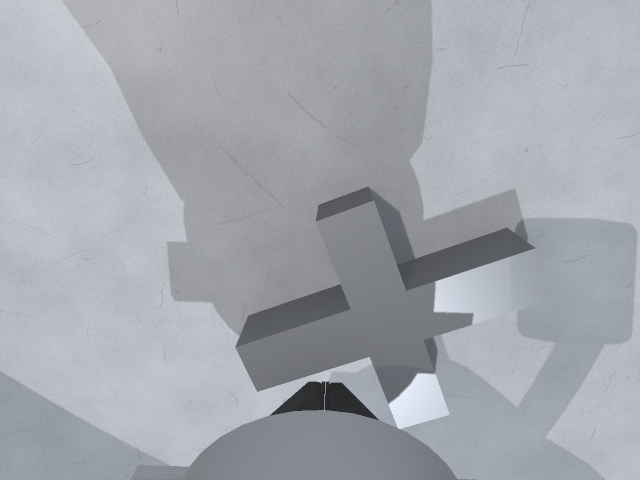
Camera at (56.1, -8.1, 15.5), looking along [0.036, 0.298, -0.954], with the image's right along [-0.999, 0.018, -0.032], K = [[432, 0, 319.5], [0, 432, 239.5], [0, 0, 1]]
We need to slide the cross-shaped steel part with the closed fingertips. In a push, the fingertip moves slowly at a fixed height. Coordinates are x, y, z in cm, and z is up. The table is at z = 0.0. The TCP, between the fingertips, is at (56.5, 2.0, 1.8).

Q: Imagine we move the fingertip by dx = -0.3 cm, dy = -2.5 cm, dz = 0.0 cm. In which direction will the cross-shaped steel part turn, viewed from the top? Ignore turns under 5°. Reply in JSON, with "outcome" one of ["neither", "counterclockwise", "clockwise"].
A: {"outcome": "clockwise"}

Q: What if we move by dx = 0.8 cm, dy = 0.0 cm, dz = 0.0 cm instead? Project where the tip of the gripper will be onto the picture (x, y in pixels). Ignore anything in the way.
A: (305, 388)
